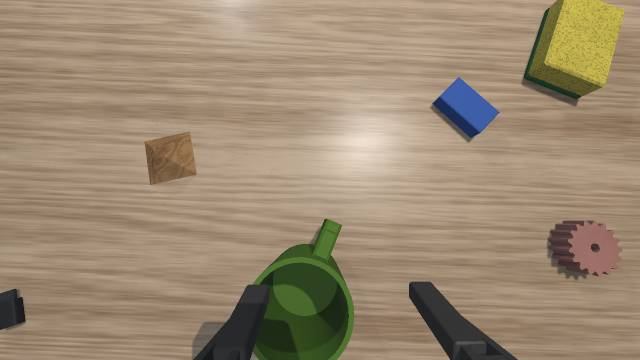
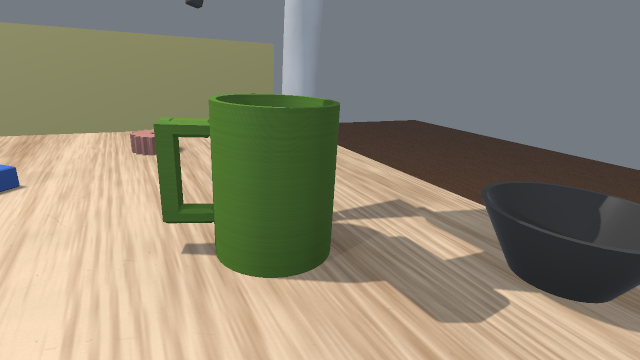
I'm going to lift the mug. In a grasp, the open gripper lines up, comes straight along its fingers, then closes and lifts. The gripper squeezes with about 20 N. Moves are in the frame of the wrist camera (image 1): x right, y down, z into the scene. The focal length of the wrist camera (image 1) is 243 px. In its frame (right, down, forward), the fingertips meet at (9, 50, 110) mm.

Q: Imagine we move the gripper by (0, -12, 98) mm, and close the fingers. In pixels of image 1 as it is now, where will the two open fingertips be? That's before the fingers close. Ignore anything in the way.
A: (294, 224) and (367, 223)

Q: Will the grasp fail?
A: No
